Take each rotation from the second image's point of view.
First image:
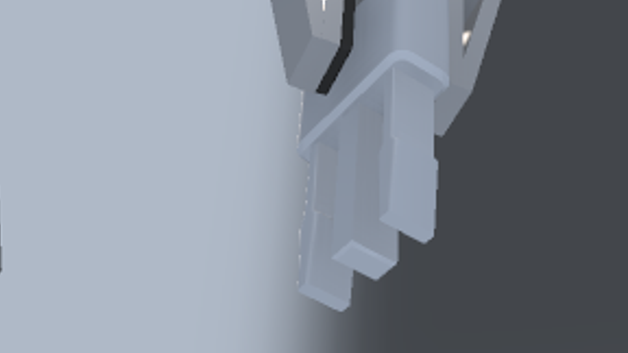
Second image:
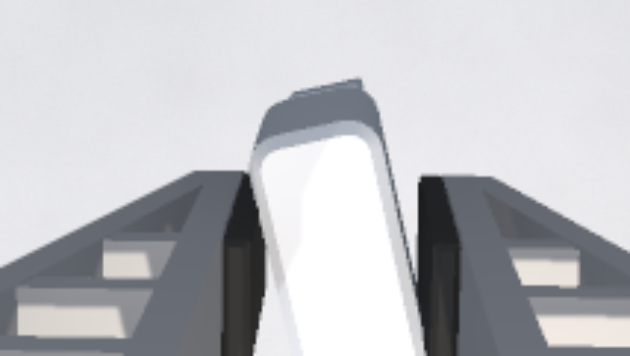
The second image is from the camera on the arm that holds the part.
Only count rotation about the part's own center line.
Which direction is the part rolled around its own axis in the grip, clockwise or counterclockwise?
counterclockwise

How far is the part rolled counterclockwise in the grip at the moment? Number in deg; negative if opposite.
+14

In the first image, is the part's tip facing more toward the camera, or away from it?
toward
